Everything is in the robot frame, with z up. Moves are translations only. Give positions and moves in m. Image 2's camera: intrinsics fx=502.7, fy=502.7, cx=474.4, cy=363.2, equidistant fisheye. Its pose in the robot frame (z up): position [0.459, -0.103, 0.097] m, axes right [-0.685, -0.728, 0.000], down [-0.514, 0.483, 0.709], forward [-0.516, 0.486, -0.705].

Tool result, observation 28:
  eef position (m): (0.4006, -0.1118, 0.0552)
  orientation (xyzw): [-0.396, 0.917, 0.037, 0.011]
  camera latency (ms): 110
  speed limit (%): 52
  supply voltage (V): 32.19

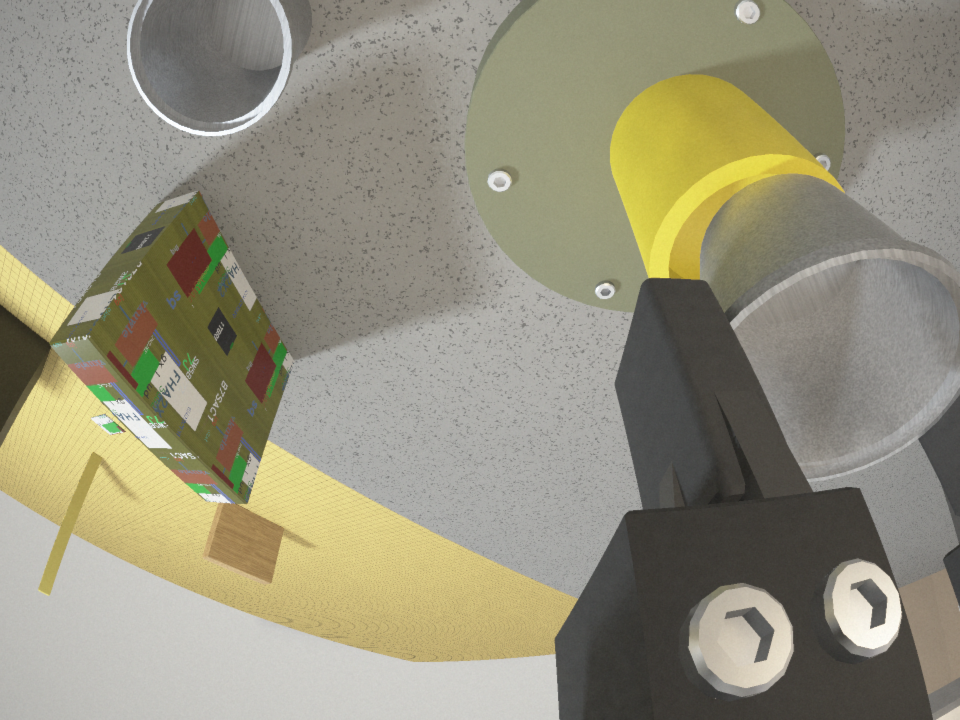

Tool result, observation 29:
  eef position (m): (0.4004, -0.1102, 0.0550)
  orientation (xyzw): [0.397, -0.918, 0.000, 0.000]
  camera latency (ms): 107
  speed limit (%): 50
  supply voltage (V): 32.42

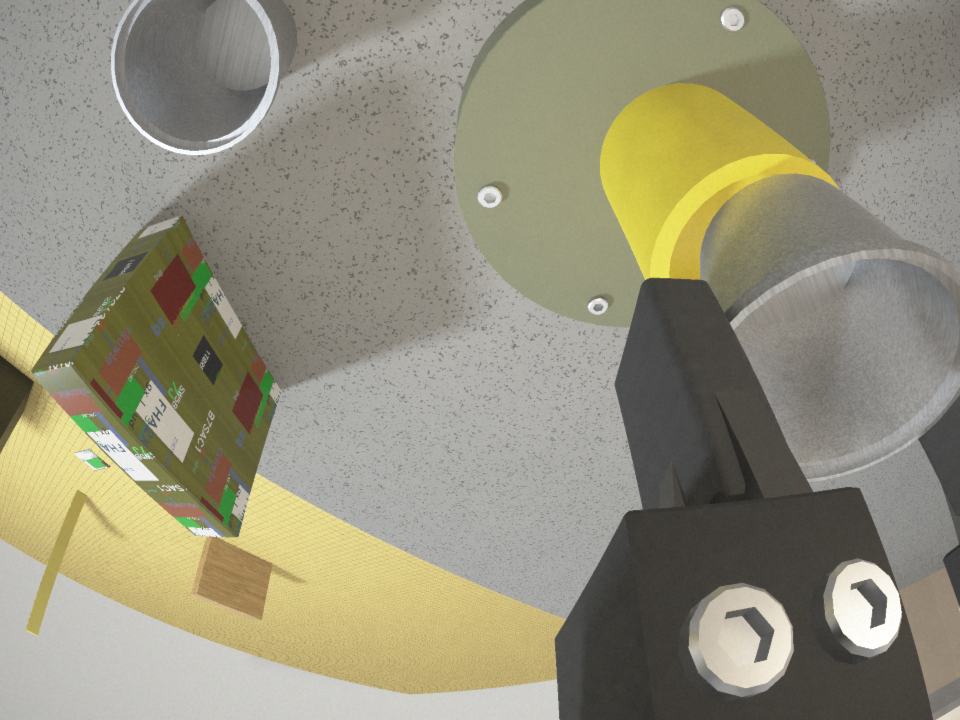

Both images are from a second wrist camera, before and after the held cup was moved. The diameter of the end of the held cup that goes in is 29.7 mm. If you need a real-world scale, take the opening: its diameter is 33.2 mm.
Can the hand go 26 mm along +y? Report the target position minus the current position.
(0.0000, 0.0260, 0.0000)
